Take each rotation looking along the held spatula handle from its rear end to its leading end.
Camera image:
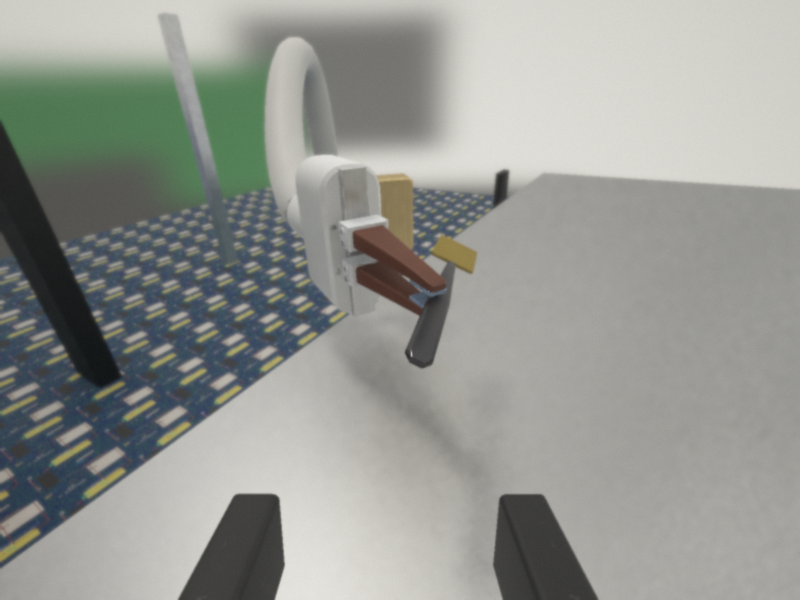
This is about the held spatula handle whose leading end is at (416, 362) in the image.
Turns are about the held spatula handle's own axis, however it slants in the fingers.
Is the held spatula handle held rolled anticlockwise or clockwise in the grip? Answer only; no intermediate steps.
anticlockwise

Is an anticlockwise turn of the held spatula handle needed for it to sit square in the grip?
no

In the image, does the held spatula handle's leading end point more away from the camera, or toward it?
toward
